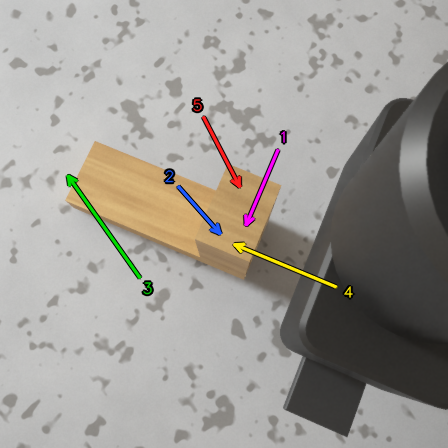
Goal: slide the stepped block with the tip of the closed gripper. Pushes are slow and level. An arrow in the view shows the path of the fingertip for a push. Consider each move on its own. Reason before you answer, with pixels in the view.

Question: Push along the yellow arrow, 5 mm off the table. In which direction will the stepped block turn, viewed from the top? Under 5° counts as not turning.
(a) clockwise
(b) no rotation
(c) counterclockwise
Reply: Center of mass: (196, 216)
Path: (335, 286) to (235, 244)
Looking along the push, its line passes 3 mm left of the center of mass.
That leaves almost no lever to turn it.
Answer: b

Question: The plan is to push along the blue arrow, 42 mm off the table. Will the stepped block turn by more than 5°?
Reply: Center of mass: (196, 216)
Path: (178, 186) to (219, 233)
The line of the push goes through the center of mass.
That leaves almost no lever to turn it.
Answer: No
